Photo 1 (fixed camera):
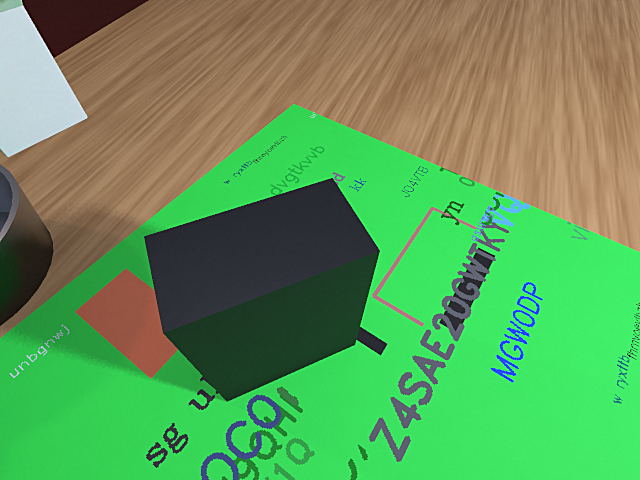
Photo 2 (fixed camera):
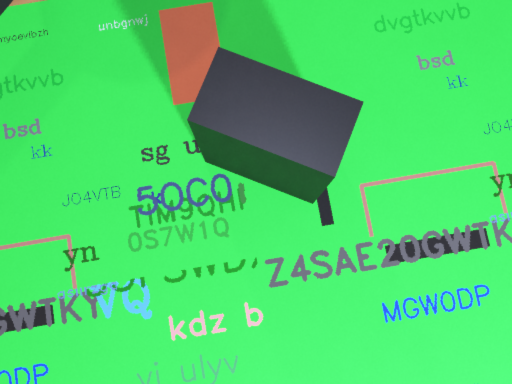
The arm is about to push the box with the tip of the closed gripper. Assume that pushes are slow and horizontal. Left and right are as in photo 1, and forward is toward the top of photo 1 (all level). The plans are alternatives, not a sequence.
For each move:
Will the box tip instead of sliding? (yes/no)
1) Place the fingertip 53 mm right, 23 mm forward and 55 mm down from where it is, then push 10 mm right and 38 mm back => yes
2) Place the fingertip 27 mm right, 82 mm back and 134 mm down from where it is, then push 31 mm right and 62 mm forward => no
